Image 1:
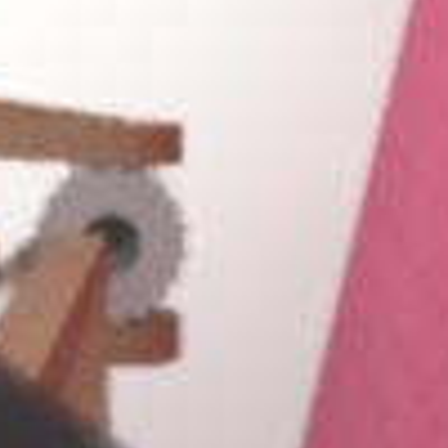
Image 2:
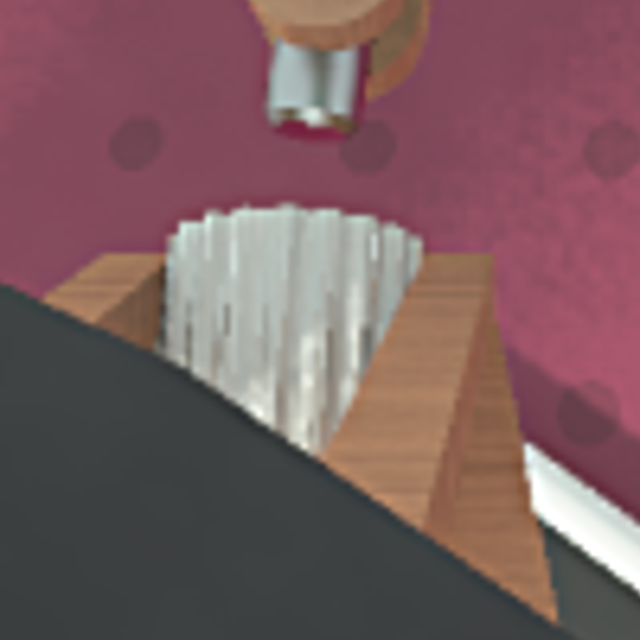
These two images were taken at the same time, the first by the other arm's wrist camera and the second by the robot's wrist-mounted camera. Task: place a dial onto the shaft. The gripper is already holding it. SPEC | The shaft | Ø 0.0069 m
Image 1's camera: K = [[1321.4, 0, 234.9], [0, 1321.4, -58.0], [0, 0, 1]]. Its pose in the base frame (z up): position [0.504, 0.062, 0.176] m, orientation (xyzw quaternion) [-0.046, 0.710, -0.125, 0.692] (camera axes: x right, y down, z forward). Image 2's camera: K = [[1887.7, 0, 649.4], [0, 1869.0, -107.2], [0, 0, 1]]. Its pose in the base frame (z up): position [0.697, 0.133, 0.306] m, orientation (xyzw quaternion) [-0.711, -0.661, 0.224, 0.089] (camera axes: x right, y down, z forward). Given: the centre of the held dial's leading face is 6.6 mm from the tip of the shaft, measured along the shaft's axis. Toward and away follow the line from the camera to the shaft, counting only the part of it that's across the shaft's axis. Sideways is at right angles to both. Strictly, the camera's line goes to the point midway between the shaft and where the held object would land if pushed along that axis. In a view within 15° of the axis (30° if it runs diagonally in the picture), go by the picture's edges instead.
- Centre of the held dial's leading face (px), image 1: (110, 244)
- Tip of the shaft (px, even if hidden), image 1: (37, 263)
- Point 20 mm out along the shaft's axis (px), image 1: (61, 224)
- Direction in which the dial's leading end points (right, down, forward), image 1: [0.09, -0.08, -0.99]
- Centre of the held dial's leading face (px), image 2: (300, 248)
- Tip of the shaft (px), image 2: (309, 132)
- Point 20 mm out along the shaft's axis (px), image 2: (261, 422)
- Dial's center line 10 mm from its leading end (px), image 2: (287, 386)
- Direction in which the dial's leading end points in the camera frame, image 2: [0.00, -0.87, 0.48]
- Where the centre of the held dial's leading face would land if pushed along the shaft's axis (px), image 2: (314, 160)
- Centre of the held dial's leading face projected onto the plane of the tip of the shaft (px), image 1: (104, 258)

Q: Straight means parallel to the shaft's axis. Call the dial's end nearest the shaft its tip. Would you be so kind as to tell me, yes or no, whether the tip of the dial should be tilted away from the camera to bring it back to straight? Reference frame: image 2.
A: No

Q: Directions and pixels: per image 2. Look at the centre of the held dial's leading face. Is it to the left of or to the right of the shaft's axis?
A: Right

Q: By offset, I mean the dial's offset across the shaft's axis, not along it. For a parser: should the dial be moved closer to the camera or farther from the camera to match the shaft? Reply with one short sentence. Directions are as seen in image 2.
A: It should be moved closer to the camera.

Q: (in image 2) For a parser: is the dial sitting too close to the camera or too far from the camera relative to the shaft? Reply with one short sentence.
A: It is too far from the camera.
